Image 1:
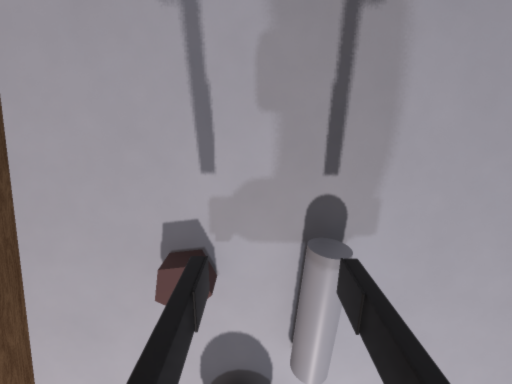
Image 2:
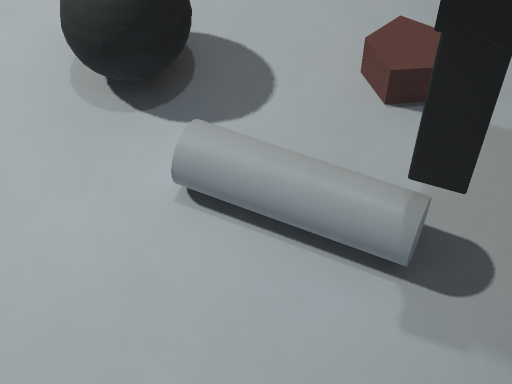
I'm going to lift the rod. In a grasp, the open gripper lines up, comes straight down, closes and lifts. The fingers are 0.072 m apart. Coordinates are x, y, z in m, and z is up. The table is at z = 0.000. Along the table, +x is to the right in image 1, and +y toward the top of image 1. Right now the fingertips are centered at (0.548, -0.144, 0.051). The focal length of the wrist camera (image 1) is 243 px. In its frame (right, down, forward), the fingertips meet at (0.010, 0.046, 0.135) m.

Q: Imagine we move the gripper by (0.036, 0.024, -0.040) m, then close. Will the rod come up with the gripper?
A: No

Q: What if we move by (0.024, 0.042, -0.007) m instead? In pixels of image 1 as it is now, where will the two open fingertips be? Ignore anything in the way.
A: (252, 198) and (386, 200)

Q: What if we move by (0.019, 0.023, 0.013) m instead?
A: (240, 248) and (391, 250)

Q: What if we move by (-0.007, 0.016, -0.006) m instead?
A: (196, 242) and (324, 244)
